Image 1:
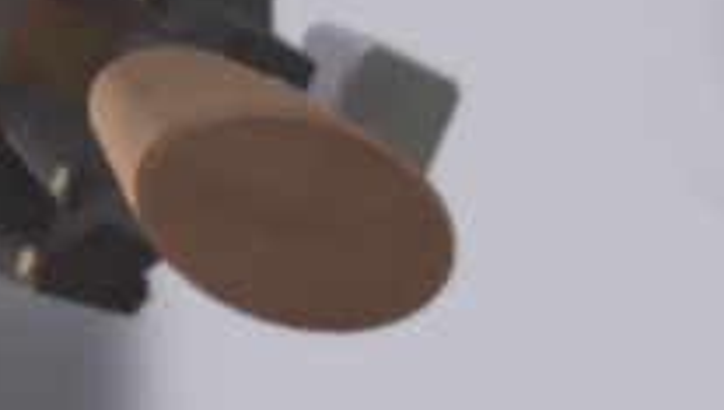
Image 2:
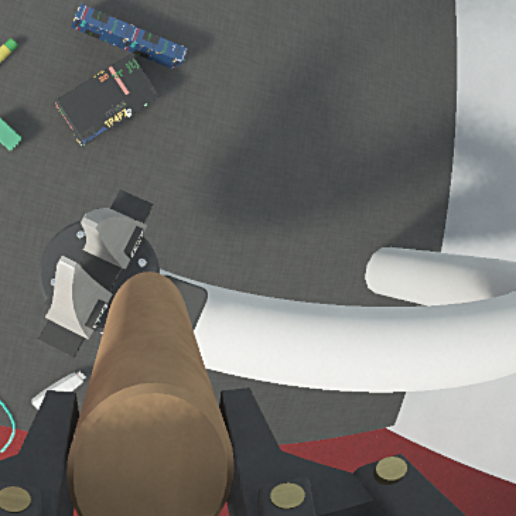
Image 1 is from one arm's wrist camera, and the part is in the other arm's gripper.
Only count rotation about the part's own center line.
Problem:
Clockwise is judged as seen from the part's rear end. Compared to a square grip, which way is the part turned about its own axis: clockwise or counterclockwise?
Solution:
Clockwise

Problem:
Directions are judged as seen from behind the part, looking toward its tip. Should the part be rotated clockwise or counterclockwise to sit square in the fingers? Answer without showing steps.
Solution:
Counterclockwise

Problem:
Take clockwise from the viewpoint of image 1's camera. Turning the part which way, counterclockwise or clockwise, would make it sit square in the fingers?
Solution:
Clockwise

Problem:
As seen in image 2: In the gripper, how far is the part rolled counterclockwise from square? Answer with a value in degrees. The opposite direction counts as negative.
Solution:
-3
